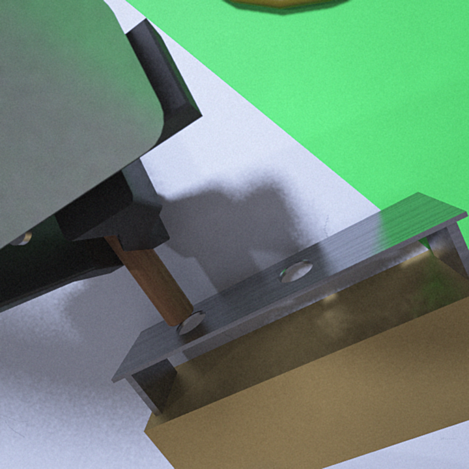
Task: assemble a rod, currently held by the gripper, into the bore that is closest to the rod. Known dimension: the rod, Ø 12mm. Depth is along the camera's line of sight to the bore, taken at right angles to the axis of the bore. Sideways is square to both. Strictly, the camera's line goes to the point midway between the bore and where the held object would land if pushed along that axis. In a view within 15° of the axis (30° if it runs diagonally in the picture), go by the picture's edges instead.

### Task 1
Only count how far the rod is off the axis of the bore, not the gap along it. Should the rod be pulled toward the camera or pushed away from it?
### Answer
pulled
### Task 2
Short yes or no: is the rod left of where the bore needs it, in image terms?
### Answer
Yes
